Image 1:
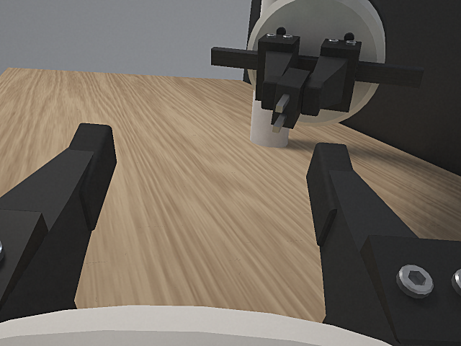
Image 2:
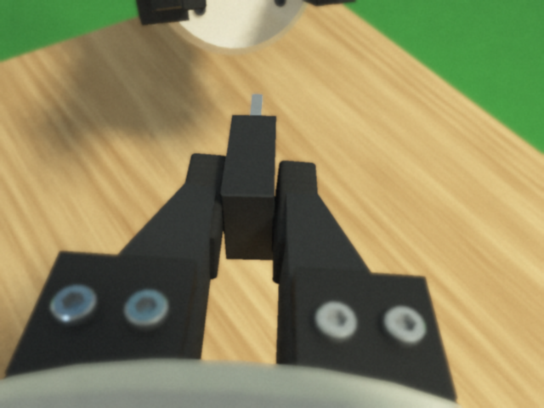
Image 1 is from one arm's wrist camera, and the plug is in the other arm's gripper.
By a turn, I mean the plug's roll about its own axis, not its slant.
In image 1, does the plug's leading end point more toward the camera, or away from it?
Toward
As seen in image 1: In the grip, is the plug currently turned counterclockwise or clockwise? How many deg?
Clockwise, 4 deg
